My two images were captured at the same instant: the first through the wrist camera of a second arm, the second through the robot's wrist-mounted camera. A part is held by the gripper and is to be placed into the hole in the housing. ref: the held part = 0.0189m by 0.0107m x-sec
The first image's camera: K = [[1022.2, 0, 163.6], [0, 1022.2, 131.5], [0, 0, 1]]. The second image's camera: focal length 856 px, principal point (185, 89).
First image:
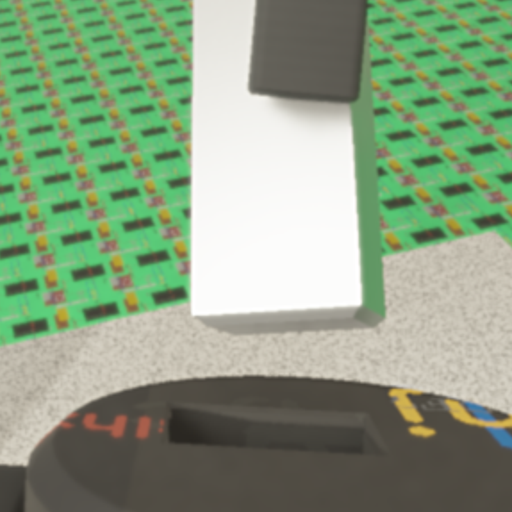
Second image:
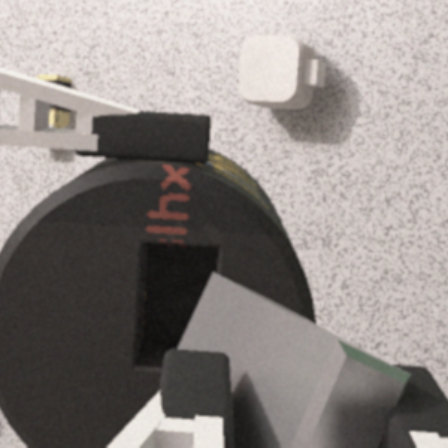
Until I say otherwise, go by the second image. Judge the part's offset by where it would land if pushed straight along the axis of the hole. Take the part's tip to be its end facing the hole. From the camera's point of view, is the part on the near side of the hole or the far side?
The far side.
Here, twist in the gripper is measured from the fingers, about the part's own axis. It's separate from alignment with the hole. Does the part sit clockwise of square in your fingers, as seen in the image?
Yes
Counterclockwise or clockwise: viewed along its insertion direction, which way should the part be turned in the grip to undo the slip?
It should be turned counterclockwise in the grip.
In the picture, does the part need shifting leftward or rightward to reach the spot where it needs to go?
It needs shifting leftward.
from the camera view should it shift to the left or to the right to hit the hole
to the left
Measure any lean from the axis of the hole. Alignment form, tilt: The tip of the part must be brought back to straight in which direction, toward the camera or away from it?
The tip must be brought back 3.6° toward the camera.
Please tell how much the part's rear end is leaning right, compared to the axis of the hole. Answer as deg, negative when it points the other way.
+19.8
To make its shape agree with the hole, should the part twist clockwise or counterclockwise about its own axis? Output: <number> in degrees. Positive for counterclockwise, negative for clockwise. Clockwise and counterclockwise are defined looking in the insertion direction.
+24.0
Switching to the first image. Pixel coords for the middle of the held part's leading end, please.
(290, 327)
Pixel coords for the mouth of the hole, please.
(270, 427)
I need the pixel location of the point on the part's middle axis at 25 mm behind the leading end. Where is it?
(284, 114)
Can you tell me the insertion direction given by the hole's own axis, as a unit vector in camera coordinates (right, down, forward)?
[-0.04, 1.00, 0.02]
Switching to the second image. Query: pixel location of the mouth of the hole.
(176, 307)
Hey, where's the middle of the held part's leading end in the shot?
(213, 338)
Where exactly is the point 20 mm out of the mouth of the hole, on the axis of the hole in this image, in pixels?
(170, 342)
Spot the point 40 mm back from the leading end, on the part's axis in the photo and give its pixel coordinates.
(329, 426)
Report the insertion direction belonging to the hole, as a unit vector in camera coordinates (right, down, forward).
[0.04, -0.01, 1.00]
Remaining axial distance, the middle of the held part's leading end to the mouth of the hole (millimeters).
9 mm
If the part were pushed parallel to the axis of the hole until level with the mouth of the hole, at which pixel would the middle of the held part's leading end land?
(213, 322)
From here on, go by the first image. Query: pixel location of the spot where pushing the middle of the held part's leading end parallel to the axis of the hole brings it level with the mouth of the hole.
(286, 410)
